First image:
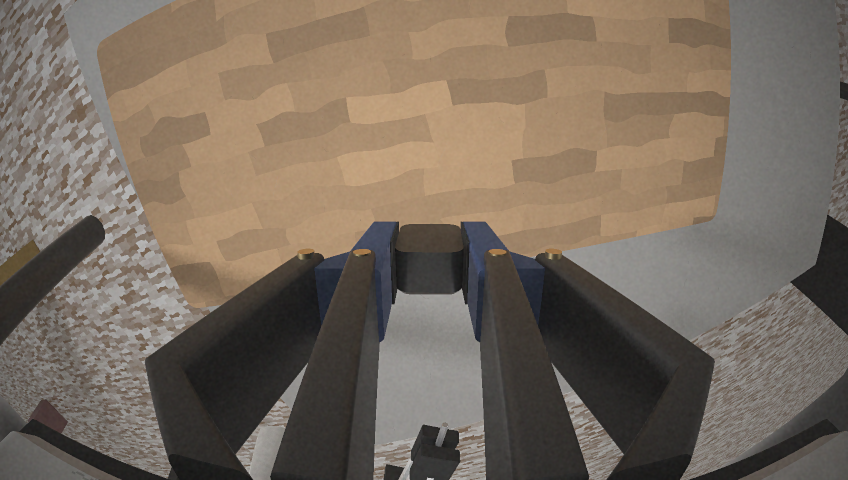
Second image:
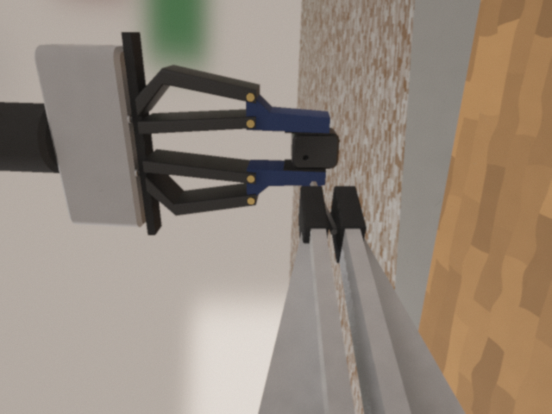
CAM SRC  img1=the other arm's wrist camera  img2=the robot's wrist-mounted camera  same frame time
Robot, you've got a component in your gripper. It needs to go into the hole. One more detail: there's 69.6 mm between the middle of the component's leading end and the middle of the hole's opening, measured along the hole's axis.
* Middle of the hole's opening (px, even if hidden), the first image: [419, 285]
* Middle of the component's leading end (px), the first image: [445, 424]
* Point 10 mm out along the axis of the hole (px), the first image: [419, 309]
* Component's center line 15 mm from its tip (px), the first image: [439, 441]
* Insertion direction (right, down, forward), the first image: [0.00, -0.94, -0.35]
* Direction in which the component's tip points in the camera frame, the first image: [0.15, -0.87, -0.46]
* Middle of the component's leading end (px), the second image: [313, 184]
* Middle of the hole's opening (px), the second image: [305, 157]
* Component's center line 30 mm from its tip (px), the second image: [331, 225]
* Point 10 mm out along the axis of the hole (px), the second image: [307, 163]
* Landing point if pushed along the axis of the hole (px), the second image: [301, 140]
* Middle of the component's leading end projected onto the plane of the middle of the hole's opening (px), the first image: [449, 289]
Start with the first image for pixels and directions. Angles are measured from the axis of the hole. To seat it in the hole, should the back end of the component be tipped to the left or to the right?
right
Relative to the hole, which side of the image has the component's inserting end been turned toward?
Right
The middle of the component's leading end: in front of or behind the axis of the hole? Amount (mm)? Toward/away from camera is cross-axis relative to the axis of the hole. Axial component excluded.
In front, 3 mm
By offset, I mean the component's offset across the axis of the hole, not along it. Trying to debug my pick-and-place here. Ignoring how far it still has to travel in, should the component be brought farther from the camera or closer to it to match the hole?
Farther
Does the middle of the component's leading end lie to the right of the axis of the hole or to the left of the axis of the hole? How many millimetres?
Right, 11 mm
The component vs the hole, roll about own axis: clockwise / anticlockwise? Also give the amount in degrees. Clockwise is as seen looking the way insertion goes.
Unclear from this view: somewhere between 7° clockwise and 38° anticlockwise. A closer look or another angle would help.
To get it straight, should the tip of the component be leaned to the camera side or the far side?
Lean it 7° to the far side.
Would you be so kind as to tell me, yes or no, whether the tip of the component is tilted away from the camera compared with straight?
No
